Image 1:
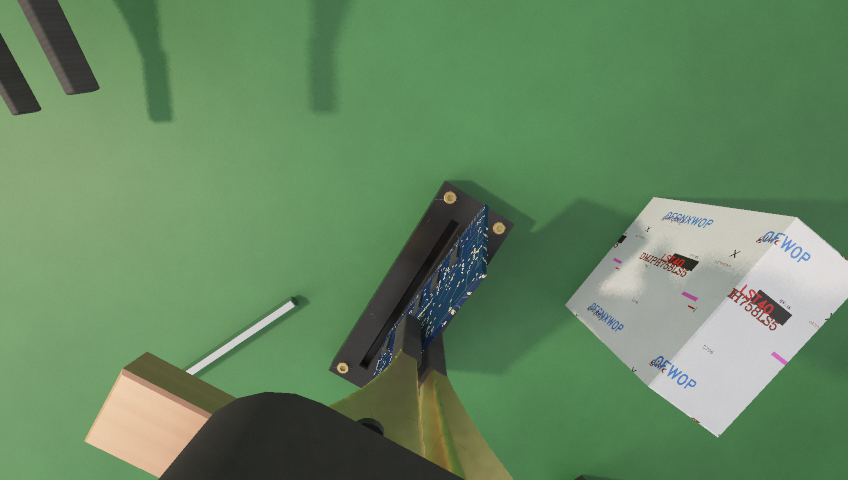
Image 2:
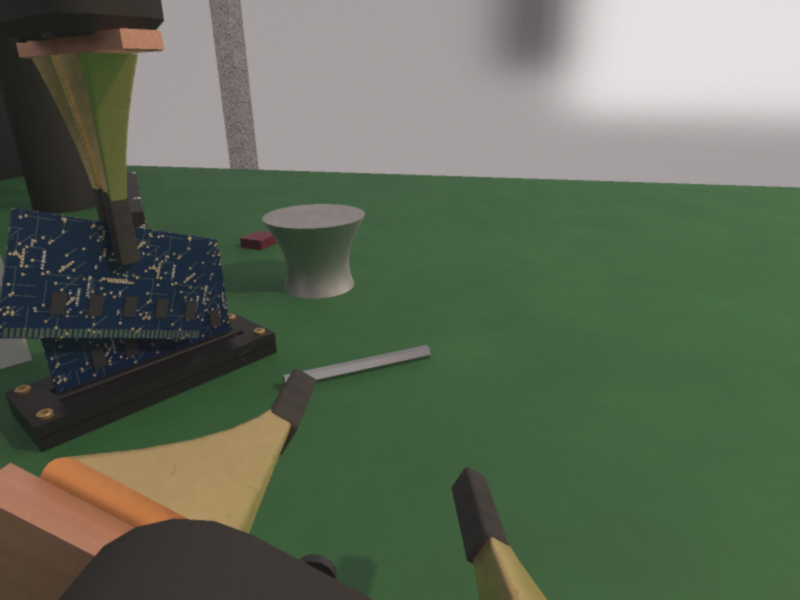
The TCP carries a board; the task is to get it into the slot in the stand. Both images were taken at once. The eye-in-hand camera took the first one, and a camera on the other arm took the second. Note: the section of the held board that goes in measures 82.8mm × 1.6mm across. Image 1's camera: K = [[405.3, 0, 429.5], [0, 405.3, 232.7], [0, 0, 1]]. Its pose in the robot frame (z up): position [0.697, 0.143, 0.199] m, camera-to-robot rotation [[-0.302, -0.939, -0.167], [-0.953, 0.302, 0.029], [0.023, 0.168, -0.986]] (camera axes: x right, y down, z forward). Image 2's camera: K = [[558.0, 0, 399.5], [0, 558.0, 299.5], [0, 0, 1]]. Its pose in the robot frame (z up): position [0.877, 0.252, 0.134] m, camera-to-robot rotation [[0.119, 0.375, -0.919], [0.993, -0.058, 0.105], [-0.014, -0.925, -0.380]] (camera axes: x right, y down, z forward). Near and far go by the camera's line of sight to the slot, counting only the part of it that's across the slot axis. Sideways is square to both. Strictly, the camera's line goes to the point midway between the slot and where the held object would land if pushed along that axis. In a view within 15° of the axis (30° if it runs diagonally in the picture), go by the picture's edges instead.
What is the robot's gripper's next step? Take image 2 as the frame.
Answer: Swing the board's back end 19 degrees to the left and 9 degrees nearer to the camera, pivoting on its leading end. Move the board 18 mm to the right and 5 mm further from the camera. Then push it straight in.
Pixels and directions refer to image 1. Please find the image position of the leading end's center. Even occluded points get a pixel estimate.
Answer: (431, 277)
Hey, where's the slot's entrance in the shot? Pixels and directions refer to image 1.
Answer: (408, 296)
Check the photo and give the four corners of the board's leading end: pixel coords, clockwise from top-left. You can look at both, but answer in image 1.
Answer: (482, 207), (485, 209), (391, 334), (388, 332)
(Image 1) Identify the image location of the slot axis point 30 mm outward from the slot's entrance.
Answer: (406, 320)
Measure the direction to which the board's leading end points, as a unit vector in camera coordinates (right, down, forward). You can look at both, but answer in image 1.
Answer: [0.14, -0.47, 0.87]
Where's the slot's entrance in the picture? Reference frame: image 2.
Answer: (160, 361)
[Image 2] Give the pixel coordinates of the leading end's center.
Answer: (110, 338)
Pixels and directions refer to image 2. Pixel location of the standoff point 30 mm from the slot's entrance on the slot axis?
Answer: (148, 301)
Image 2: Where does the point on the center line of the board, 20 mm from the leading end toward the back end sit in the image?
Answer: (118, 292)
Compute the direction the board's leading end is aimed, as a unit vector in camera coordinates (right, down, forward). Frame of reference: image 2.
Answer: [-0.20, 0.97, 0.10]
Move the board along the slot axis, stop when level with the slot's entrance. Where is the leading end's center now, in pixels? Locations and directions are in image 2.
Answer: (119, 375)
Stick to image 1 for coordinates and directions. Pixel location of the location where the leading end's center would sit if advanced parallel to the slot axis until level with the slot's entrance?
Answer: (430, 266)
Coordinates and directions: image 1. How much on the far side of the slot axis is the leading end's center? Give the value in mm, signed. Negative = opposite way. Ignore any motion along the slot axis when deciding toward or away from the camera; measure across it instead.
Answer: -15
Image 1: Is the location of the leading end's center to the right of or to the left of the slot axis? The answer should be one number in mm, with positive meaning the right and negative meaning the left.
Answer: +11
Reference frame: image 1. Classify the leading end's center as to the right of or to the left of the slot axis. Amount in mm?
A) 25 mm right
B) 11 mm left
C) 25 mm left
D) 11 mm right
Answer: D
